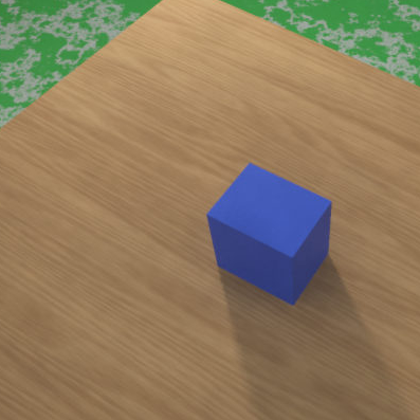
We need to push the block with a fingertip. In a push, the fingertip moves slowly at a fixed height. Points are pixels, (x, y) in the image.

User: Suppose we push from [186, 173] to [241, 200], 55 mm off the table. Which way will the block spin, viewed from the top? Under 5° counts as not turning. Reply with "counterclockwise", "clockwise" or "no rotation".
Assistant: no rotation

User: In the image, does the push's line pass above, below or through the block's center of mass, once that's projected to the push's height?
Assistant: Through it

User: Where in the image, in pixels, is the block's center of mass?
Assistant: [271, 235]

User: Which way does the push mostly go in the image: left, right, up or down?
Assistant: right
